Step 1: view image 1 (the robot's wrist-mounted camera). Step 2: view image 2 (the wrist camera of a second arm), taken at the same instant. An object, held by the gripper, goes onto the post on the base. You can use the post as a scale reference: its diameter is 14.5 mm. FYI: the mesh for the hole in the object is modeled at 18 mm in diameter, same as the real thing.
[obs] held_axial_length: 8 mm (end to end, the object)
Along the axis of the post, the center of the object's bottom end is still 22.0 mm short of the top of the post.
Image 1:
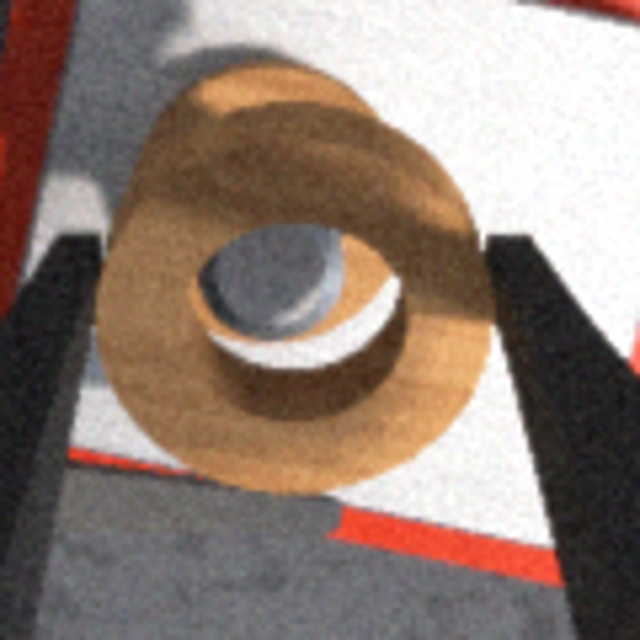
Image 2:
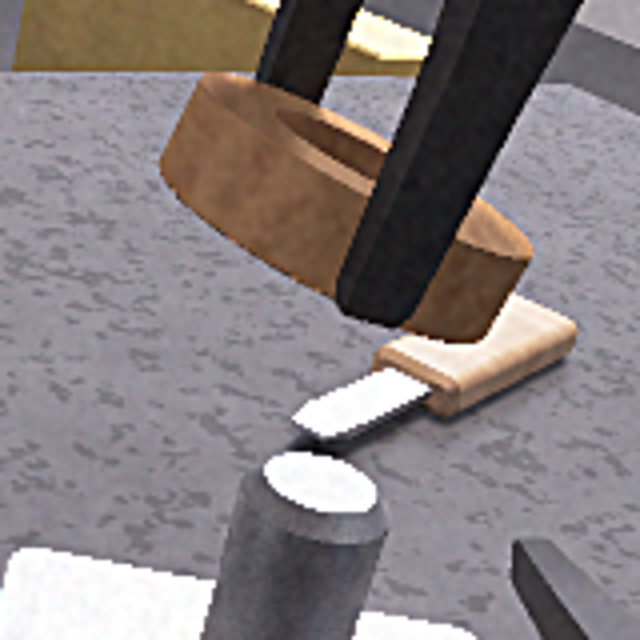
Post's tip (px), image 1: (270, 273)
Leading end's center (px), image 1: (293, 275)
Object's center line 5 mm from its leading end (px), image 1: (294, 303)
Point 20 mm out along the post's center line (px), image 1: (271, 326)
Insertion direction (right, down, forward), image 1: [0.00, -0.14, 0.99]
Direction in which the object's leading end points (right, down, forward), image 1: [0.00, -0.38, 0.92]
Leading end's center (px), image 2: (323, 246)
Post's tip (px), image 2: (321, 482)
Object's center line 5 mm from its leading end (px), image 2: (350, 195)
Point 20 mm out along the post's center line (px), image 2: (377, 282)
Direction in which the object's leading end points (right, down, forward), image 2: [-0.43, 0.82, 0.38]
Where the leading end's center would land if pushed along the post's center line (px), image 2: (265, 467)
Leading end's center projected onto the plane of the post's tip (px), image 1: (289, 222)

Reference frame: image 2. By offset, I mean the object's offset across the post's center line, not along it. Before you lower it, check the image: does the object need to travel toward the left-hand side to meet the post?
No

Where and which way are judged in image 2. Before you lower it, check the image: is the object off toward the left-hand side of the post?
Yes

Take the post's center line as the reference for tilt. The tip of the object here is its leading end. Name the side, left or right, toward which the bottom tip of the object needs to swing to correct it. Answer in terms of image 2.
right

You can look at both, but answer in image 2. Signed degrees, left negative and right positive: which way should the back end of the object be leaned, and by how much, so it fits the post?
-13°

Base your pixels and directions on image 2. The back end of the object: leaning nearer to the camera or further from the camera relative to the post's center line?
Further

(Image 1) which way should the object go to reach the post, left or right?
left

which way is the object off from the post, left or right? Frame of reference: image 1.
right

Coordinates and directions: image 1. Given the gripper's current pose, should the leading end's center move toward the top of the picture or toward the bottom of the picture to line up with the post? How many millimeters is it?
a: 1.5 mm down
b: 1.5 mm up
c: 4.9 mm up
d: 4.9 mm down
d

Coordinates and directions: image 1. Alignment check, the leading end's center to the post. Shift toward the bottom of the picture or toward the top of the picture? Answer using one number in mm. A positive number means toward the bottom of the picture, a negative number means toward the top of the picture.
+4.9
